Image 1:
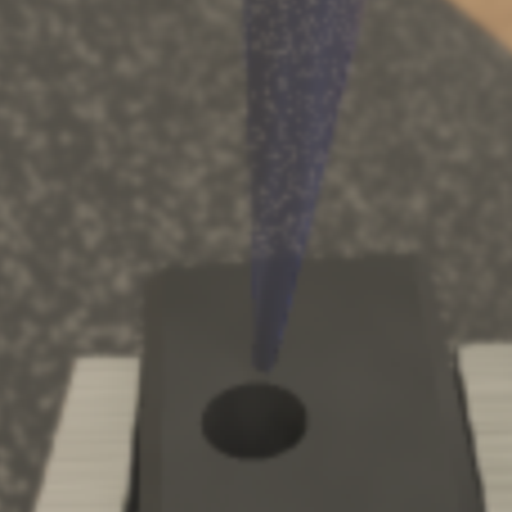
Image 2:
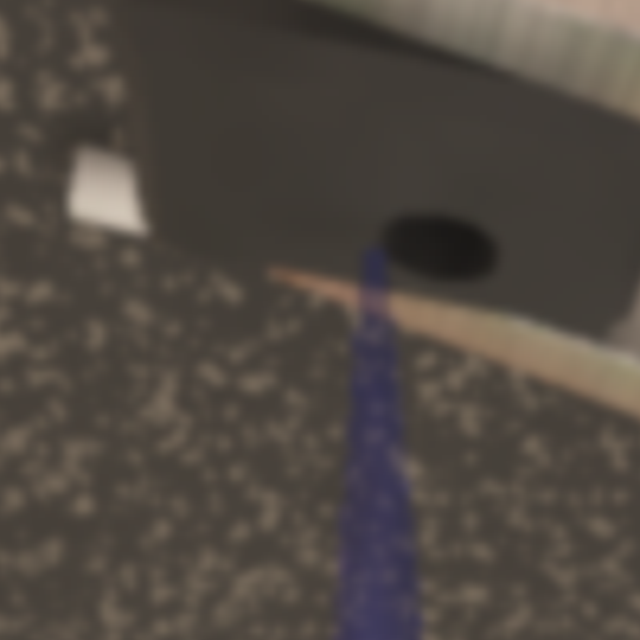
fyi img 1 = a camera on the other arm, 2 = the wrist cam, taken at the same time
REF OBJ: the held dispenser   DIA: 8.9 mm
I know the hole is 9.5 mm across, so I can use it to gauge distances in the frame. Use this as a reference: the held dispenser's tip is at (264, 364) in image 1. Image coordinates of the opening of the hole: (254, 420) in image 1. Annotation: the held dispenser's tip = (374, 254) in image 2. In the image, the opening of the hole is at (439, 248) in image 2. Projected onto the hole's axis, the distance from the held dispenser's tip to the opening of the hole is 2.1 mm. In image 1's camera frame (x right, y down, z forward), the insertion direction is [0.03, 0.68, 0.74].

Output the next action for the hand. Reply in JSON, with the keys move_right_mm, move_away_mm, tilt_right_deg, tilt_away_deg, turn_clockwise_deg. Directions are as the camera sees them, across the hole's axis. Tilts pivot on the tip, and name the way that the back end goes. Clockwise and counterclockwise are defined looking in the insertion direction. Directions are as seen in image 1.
{"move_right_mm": -1.2, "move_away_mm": -4.8, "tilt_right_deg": -5, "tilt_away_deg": 11, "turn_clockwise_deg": 0}

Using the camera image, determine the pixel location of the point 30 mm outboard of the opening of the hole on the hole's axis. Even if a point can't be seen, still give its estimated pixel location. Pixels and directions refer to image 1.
(236, 125)

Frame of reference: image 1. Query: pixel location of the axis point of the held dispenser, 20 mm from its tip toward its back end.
(281, 209)

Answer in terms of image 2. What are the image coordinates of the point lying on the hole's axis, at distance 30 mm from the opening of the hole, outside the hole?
(366, 625)

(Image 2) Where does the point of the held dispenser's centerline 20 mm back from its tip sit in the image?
(377, 501)

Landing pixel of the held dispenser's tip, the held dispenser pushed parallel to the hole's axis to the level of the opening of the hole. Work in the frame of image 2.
(379, 228)

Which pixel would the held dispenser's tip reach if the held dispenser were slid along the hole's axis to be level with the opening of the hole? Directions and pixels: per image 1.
(265, 382)
